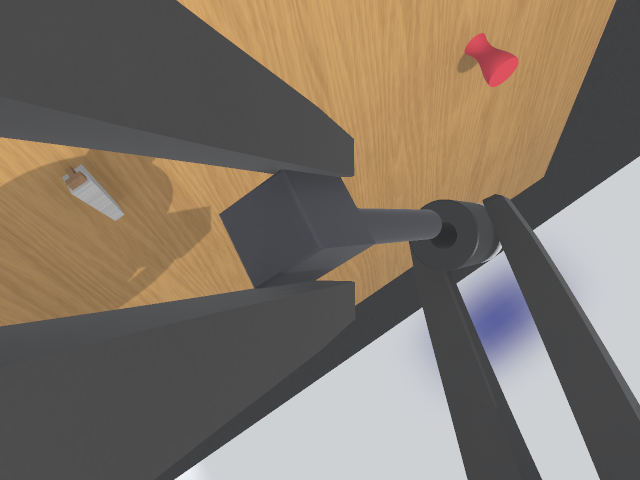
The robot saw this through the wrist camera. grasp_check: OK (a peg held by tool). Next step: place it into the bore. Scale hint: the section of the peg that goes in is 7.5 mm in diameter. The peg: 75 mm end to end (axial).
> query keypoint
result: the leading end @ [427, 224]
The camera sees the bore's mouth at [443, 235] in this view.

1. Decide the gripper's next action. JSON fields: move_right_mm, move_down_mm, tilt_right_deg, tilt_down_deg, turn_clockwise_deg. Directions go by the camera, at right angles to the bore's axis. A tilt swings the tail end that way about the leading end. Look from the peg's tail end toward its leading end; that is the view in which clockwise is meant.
{"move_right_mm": -3.0, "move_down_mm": 3.2, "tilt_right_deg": 2, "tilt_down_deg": -1, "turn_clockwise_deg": 0}
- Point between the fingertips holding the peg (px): [330, 229]
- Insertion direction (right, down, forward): [0.43, -0.02, 0.90]
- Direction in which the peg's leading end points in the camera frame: [0.47, -0.03, 0.88]
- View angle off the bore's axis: 15°
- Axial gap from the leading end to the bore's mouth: 26 mm
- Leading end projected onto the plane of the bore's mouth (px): [453, 224]
